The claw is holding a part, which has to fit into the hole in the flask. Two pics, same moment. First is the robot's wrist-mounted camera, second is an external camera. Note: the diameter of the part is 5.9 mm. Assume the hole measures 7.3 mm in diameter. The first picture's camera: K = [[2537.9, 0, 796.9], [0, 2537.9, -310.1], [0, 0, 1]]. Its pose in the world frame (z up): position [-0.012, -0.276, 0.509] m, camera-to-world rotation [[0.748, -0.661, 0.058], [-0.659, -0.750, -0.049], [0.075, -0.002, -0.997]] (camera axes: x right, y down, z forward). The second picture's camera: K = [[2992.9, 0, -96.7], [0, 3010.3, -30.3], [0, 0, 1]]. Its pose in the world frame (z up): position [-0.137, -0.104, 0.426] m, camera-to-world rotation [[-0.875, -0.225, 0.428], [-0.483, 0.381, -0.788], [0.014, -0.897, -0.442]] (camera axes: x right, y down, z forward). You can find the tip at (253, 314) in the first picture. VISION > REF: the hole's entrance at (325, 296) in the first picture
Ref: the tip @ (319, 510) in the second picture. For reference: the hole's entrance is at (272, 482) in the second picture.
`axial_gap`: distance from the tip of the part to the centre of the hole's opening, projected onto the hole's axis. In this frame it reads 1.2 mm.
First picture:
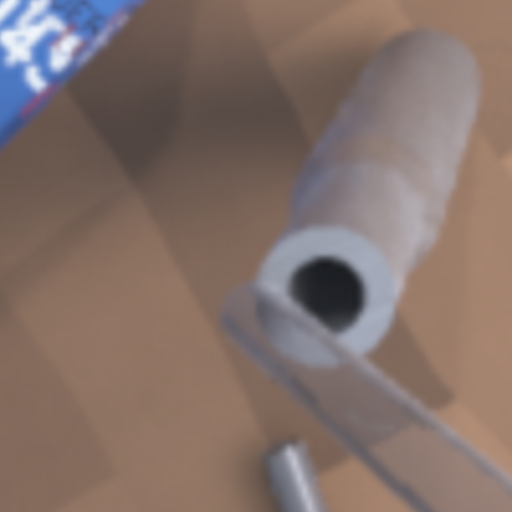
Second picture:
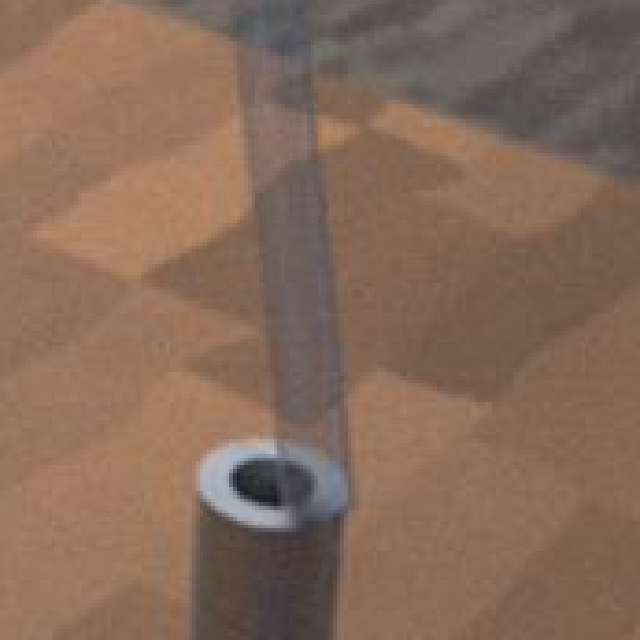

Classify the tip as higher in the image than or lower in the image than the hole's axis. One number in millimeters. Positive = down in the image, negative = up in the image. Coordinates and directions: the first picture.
1.2
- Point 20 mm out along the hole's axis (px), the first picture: (298, 354)
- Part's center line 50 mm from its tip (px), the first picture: (424, 462)
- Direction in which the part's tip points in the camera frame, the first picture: [-0.44, 0.01, 0.90]
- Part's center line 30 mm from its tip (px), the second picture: (281, 147)
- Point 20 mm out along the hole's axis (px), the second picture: (289, 277)
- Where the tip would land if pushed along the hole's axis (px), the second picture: (318, 522)
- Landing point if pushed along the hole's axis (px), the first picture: (255, 310)

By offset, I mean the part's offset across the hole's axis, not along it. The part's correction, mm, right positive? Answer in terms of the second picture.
-4.0 mm

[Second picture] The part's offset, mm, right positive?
4.0 mm
